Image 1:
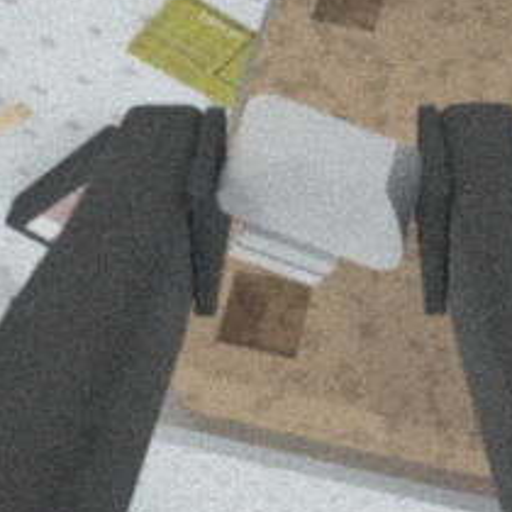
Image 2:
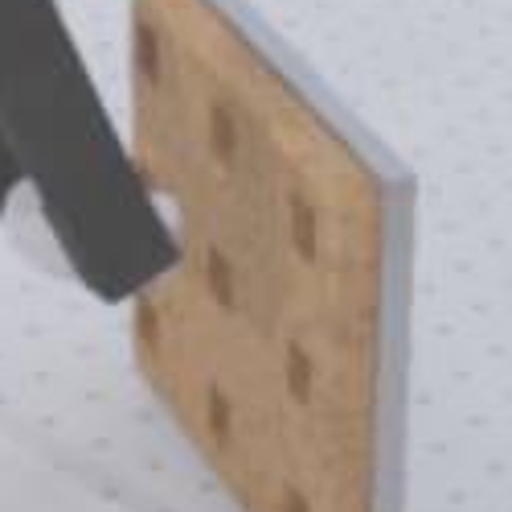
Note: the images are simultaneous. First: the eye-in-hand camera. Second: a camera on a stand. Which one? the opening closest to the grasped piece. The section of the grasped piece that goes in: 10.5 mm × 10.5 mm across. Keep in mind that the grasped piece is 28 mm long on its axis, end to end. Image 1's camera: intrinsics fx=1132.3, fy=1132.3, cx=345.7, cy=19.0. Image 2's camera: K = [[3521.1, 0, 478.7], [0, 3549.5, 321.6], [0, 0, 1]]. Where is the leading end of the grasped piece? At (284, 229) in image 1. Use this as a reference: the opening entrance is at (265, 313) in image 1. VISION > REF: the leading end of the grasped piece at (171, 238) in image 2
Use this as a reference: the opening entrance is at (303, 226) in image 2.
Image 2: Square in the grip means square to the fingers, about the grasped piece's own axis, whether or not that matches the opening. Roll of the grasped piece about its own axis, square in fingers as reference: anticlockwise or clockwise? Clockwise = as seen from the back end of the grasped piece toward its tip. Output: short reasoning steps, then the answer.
Across its tip, its midline runs from (165, 264) to (177, 212)
Square in the fingers, that would run from (166, 267) to (176, 209)
So it's rolled about 17° clockwise
=> Clockwise
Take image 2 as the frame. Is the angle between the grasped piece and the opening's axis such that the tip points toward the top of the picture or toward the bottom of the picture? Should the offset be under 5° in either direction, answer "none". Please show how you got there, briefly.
Tip at (171, 238)
20 mm back along its center line: (54, 221)
If it were straight, that would be at (58, 257)
The difference has a component of 35.6 px toward the top of the picture
At about 6.04 px/mm, that's 35.6 / 6.04 = 5.9 mm
Its back end leans asin(5.9 / 20) = 17° that way, so its tip points toward the bottom of the picture
=> Down
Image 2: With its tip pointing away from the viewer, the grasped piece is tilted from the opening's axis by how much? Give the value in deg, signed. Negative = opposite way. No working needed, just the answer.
-7
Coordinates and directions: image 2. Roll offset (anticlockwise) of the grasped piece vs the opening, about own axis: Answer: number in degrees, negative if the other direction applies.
-3
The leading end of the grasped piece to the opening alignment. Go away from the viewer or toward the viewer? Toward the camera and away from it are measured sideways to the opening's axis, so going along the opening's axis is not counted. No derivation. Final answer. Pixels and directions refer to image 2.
Toward
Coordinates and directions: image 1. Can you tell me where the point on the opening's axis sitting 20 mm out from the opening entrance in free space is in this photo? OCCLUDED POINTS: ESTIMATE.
(267, 234)
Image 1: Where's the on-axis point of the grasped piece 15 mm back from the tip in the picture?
(316, 189)
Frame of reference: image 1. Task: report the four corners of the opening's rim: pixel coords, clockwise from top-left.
(236, 269), (313, 285), (295, 359), (214, 341)
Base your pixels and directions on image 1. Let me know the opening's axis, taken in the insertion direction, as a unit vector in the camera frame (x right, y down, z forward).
[-0.07, 0.66, 0.74]
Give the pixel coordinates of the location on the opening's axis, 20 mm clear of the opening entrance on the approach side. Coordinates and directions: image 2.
(193, 245)
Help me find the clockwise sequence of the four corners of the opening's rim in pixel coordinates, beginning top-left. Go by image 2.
(291, 184), (316, 211), (314, 269), (290, 241)
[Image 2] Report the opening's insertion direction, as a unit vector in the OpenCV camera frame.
[0.91, -0.17, 0.39]
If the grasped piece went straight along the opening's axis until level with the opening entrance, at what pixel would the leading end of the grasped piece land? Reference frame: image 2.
(298, 217)
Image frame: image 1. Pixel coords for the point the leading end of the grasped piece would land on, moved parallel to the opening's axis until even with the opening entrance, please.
(279, 322)
